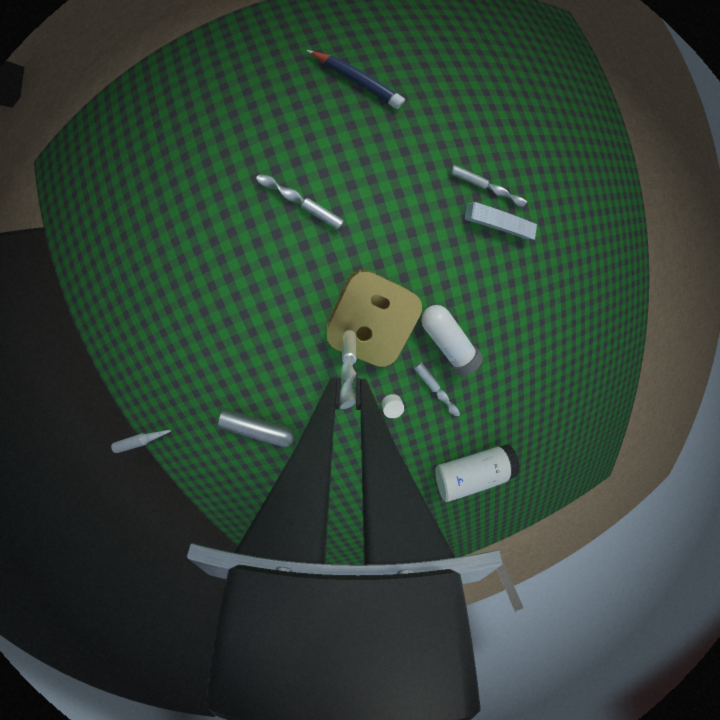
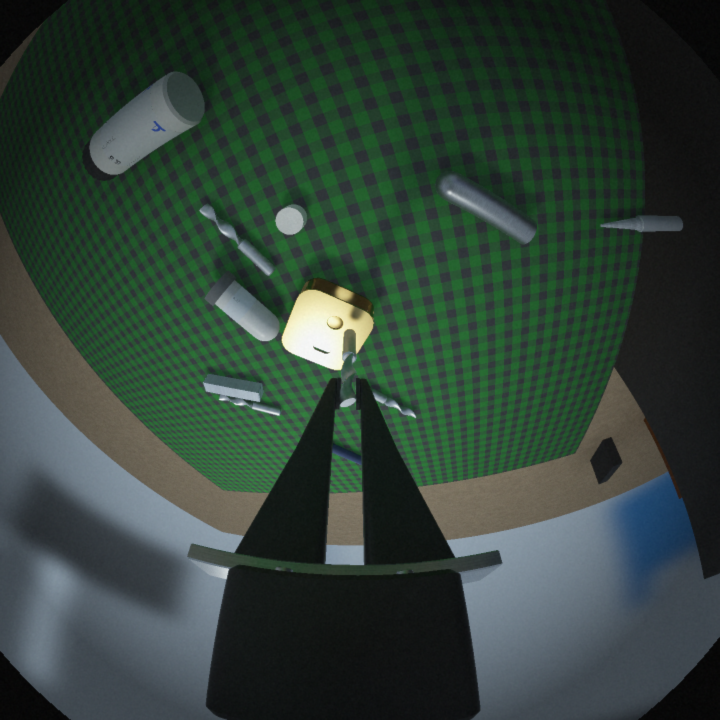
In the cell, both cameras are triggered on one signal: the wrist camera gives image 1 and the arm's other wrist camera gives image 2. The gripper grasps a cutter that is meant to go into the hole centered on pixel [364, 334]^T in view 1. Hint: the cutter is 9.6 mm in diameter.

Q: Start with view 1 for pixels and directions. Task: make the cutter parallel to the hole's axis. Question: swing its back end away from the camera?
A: No
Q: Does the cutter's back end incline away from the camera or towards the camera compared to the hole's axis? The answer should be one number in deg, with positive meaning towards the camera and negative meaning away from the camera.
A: -7
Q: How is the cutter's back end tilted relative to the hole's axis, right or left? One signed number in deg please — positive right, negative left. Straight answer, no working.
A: -7
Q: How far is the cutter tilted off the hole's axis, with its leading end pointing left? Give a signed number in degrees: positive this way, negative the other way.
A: -7
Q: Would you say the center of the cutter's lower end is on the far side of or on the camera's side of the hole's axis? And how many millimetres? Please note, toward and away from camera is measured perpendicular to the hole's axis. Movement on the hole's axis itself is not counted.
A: 6.0 mm to the camera's side
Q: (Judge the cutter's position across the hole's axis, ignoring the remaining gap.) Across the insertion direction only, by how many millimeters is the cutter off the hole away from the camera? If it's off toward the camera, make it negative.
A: -6.0 mm
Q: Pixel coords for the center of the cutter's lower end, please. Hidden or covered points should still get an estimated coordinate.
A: (349, 335)
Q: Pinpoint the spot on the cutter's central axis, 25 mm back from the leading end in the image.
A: (349, 351)
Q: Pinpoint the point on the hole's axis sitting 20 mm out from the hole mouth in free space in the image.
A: (367, 342)
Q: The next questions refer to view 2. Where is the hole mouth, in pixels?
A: (335, 323)
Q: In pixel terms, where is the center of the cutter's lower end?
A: (349, 333)
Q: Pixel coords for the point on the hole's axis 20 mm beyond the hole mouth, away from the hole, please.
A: (331, 338)
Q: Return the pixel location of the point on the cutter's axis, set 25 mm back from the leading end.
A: (349, 350)
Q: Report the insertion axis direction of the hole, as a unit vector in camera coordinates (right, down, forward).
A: [0.08, -0.65, 0.75]
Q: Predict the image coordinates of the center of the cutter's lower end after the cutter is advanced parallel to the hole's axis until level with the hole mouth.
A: (350, 326)
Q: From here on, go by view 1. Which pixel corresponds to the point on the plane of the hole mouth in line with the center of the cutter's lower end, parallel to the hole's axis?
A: (348, 331)
